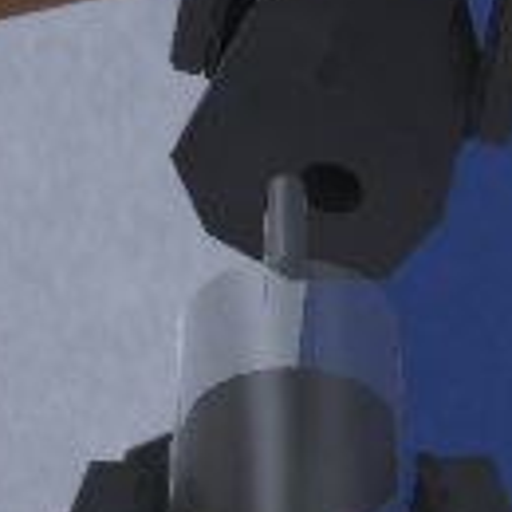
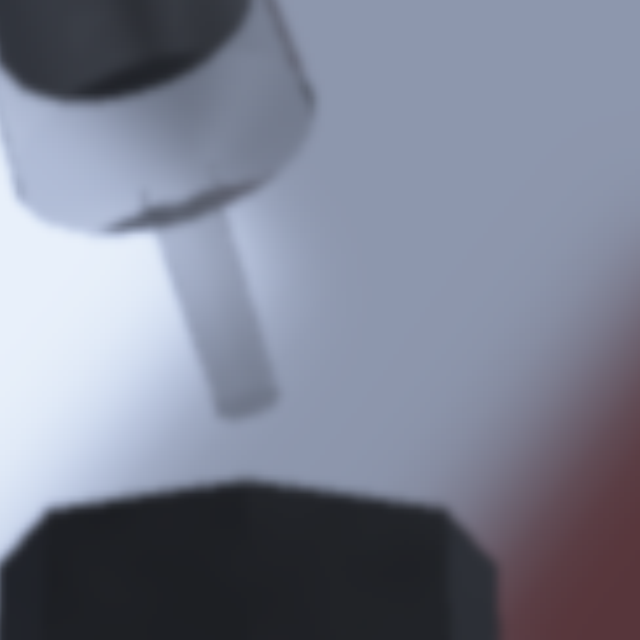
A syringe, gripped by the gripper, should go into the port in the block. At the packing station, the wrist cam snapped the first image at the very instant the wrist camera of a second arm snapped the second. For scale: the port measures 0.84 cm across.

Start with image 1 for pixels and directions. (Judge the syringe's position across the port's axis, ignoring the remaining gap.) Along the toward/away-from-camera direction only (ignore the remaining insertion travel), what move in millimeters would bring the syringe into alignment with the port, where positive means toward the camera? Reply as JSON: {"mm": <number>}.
{"mm": -5.8}
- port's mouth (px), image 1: (330, 189)
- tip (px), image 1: (286, 188)
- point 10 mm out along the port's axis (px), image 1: (309, 244)
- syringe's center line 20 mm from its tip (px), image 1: (288, 325)
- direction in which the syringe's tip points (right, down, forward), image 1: [-0.01, -0.77, 0.63]
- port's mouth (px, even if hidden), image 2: (195, 559)
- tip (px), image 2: (248, 404)
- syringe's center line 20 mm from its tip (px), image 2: (169, 158)
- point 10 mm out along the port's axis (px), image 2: (197, 422)
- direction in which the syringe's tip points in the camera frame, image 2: [0.28, 0.92, -0.26]
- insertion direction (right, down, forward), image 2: [0.00, 0.97, -0.25]
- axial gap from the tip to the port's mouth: 8.6 mm
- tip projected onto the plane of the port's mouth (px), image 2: (248, 529)
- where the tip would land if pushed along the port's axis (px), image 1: (306, 141)
